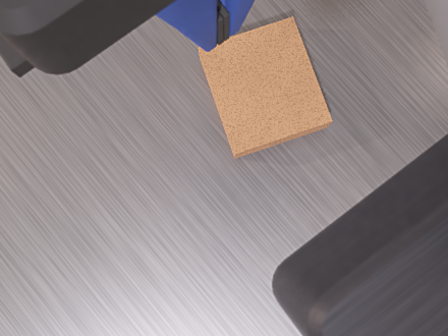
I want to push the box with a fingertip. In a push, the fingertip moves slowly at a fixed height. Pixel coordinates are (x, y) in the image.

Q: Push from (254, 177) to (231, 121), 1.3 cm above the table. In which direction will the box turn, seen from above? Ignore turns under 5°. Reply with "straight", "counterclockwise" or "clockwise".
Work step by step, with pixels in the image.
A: In the image, it goes mostly up.
The center of mass is at (263, 88).
The push's line passes left of the center of mass.
Pushing up, left of the center of mass, turns it clockwise.
Answer: clockwise
